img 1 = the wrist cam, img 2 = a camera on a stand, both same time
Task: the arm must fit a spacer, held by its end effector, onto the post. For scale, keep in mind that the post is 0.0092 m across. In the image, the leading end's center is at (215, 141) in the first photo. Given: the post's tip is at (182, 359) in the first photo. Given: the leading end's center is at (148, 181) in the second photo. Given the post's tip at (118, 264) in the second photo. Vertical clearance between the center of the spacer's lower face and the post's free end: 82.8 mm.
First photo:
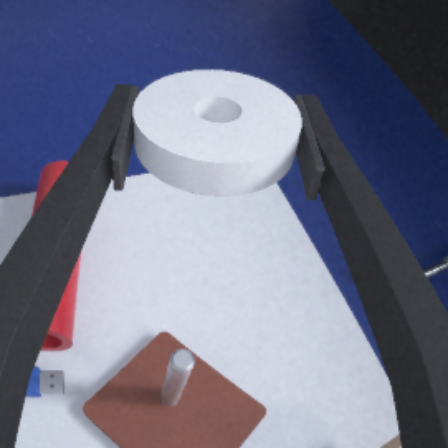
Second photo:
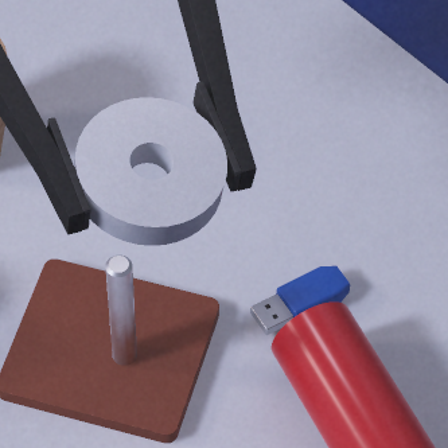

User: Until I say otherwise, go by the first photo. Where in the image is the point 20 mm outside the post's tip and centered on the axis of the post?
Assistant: (189, 340)
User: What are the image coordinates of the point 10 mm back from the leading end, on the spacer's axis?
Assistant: (217, 110)
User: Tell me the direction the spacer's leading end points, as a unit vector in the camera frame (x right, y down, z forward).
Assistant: [-0.03, 0.79, 0.61]
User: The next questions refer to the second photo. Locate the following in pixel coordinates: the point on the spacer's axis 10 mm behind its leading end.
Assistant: (151, 161)
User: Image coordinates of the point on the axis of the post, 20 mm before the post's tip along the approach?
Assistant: (116, 229)
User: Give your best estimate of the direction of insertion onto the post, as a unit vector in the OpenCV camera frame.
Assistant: [0.04, 0.46, 0.88]
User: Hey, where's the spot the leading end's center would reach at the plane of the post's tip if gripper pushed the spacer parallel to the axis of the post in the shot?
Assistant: (153, 333)
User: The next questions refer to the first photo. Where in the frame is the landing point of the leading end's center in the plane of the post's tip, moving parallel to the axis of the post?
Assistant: (182, 289)
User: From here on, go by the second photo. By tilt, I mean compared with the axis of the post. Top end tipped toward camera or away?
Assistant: toward
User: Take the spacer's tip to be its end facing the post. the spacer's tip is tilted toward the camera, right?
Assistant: no
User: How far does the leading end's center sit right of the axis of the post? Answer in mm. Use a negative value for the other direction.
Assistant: 10.5
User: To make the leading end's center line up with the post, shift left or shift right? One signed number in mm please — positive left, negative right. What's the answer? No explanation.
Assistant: 10.5
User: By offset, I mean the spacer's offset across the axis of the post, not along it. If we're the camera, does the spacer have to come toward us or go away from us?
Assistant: away from us
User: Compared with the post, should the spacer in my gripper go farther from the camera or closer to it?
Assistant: It should go farther from the camera.
